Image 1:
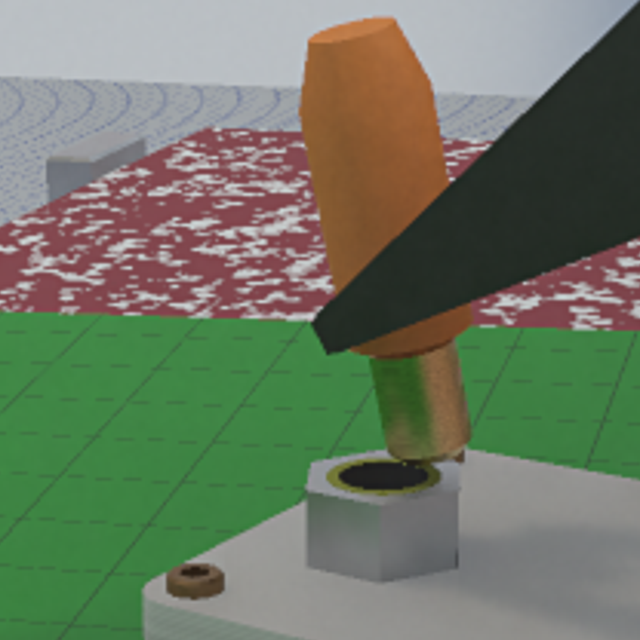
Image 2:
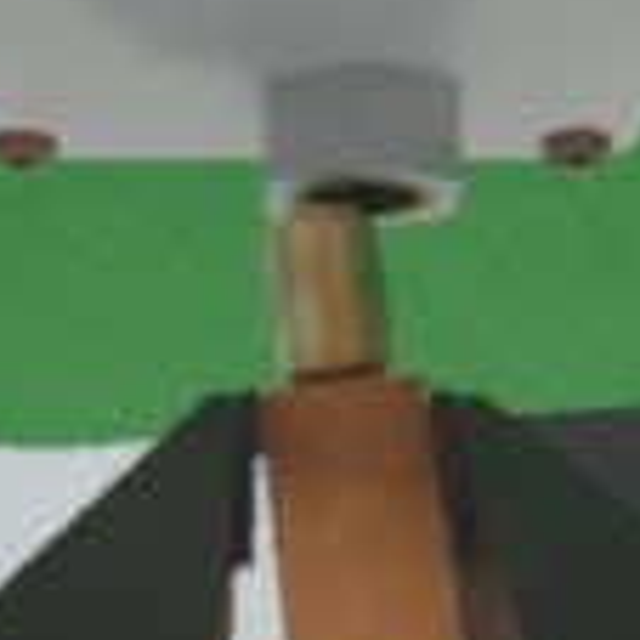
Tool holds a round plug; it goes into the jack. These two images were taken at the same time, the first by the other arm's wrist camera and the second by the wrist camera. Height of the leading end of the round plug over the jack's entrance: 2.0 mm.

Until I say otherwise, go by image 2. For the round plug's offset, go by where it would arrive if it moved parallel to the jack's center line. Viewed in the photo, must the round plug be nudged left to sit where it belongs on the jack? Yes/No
No

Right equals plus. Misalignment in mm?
-3.6 mm

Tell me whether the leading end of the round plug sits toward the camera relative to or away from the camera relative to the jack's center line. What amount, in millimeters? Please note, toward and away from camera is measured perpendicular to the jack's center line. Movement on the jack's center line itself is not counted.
toward, 3.7 mm

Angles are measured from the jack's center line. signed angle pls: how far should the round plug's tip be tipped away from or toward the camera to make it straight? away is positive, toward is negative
+8.6°
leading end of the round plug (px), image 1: [431, 454]
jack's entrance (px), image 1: [383, 476]
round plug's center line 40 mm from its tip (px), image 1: [363, 90]
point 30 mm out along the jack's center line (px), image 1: [386, 200]
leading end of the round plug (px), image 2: [317, 210]
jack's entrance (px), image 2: [362, 199]
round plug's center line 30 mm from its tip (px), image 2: [367, 596]
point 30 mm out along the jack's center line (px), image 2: [368, 575]
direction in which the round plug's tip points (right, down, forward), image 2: [-0.13, -0.96, 0.24]
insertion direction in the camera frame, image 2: [0.00, -0.92, 0.38]
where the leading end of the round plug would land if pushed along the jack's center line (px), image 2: [317, 186]
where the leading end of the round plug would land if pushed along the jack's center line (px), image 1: [431, 472]
